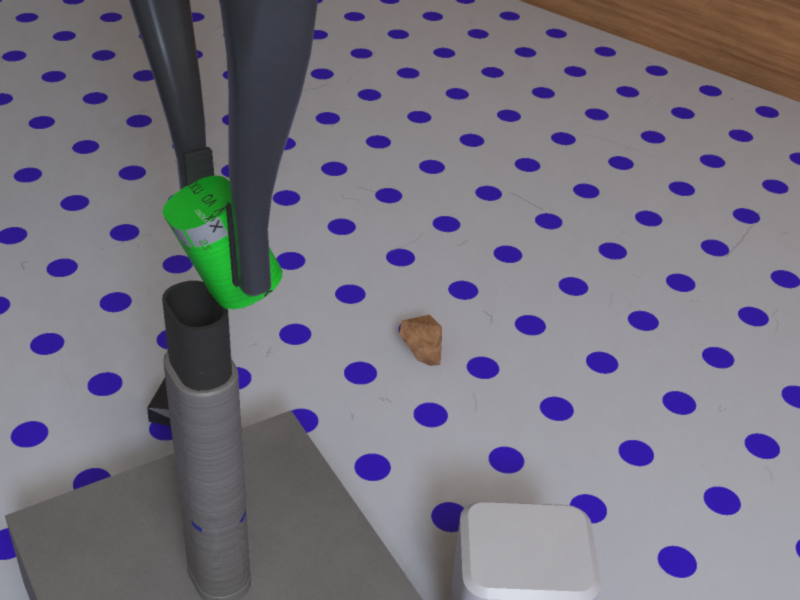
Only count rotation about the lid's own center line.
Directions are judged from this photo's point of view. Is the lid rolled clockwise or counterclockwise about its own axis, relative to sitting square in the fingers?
counterclockwise
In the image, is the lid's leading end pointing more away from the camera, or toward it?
away
